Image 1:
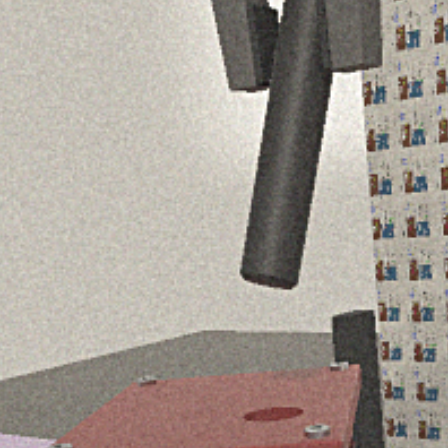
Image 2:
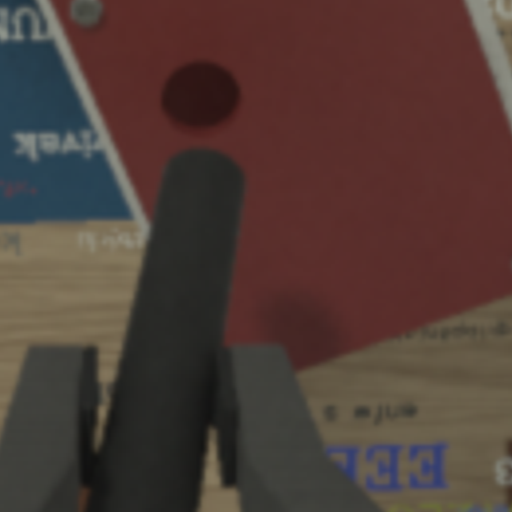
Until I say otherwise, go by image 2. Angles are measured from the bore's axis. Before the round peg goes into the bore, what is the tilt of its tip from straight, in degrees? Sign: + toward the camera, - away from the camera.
+18°
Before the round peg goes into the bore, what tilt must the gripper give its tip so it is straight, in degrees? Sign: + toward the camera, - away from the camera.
-18°
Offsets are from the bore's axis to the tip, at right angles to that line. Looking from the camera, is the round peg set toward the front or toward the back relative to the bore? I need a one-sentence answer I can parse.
It is set toward the back.
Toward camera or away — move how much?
3.9 mm toward the camera.
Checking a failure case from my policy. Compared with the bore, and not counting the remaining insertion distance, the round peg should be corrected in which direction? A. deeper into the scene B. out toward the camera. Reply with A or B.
B
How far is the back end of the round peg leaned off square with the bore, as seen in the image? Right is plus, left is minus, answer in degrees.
-9°
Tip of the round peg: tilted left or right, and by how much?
Right by 9°
